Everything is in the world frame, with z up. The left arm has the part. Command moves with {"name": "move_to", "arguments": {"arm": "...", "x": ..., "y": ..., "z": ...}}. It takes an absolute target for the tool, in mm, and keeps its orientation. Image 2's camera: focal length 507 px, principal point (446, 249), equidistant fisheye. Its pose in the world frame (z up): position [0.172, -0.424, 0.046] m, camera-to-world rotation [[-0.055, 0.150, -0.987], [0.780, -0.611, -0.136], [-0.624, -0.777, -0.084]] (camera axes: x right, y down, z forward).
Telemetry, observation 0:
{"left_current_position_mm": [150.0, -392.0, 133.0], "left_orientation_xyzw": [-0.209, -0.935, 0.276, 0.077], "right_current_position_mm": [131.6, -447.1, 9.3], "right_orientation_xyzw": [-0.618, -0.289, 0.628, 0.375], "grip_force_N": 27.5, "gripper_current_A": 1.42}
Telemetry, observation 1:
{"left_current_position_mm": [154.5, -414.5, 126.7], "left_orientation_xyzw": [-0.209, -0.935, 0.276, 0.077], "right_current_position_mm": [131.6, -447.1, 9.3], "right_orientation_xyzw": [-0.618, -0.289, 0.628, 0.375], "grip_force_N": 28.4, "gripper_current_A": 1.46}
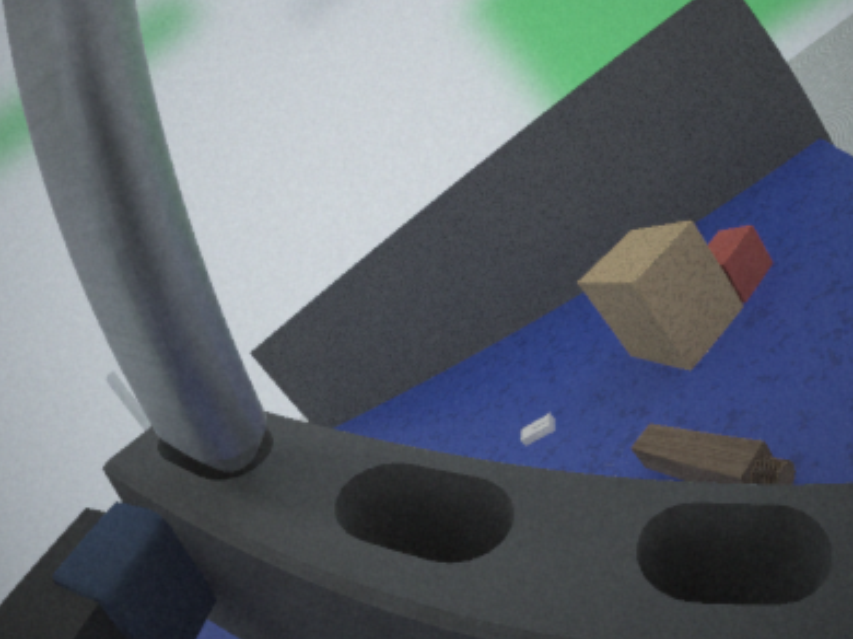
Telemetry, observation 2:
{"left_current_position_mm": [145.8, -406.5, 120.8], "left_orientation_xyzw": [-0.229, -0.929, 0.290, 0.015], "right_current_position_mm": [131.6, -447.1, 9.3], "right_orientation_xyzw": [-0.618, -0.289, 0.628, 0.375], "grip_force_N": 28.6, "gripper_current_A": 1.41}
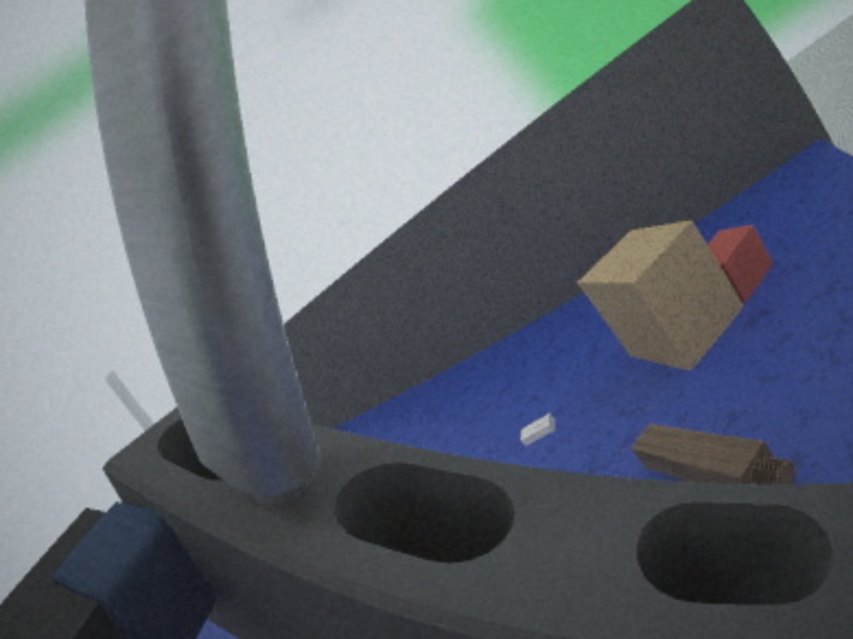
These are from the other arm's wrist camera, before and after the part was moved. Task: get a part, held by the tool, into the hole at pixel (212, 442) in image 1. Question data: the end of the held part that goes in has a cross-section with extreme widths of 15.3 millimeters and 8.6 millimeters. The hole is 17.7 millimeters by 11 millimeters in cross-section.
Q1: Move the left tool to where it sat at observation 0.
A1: {"name": "move_to", "arguments": {"arm": "left", "x": 150.0, "y": -392.0, "z": 133.0}}
